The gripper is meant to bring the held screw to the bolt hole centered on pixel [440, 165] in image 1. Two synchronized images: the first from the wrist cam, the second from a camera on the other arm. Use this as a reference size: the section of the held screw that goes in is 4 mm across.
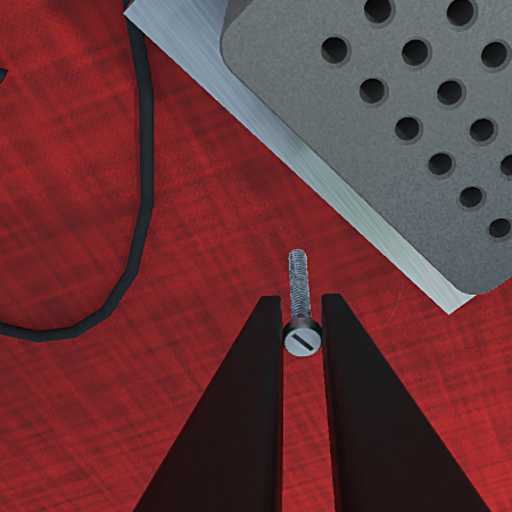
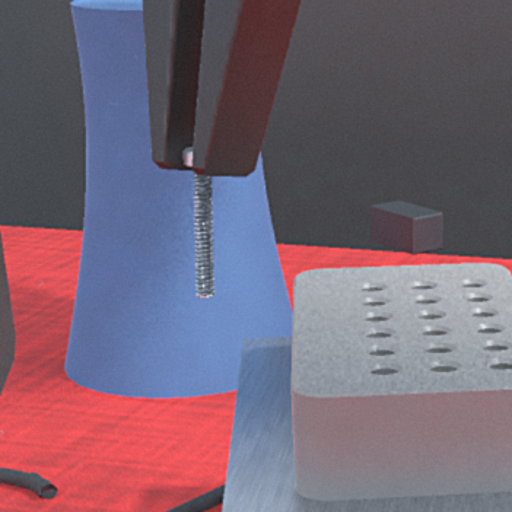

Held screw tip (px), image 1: (297, 256)
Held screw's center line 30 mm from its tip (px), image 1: (302, 339)
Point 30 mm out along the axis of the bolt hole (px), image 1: (468, 237)
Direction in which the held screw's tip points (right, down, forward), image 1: [-0.09, -0.57, 0.82]
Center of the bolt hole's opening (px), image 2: (379, 332)
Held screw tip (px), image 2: (205, 295)
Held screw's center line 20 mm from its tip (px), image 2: (203, 201)
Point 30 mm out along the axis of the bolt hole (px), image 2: (375, 190)
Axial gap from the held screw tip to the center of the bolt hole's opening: 7 mm
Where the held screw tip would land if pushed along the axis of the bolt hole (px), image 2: (207, 327)
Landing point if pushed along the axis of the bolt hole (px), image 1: (296, 239)
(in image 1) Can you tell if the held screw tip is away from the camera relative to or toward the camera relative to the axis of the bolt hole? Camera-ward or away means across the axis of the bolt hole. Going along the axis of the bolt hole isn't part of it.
Away
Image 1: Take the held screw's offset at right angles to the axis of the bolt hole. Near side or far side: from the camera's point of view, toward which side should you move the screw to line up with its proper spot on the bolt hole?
Near side
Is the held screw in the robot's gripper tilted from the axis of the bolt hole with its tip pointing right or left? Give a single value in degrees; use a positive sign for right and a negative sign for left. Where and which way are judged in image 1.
-1
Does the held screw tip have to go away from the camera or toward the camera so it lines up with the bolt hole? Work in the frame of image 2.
Toward
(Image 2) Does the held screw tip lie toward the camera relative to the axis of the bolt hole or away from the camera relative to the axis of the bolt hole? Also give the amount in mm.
Away, 9 mm
